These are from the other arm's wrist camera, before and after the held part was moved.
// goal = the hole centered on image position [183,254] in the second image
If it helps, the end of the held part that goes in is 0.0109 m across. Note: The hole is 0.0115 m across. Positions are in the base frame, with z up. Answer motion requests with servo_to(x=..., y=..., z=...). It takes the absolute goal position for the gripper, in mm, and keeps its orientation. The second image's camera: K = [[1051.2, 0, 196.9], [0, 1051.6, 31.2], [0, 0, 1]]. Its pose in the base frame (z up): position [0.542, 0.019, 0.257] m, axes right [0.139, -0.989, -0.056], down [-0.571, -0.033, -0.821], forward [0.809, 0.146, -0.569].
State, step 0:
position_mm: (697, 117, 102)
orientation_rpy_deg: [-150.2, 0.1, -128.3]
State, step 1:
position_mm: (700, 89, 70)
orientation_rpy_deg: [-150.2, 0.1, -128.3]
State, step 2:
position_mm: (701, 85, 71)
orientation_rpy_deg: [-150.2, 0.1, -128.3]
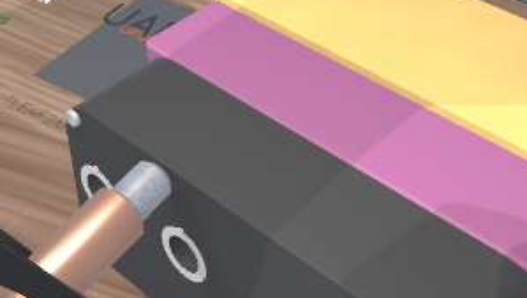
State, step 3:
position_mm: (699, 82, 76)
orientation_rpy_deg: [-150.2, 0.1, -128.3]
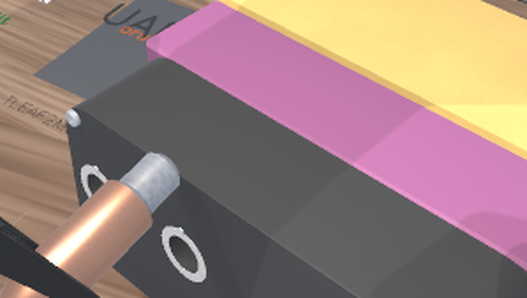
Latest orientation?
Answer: [-150.2, 0.1, -128.3]
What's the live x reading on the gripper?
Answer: 699 mm
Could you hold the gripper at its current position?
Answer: servo_to(x=699, y=82, z=76)
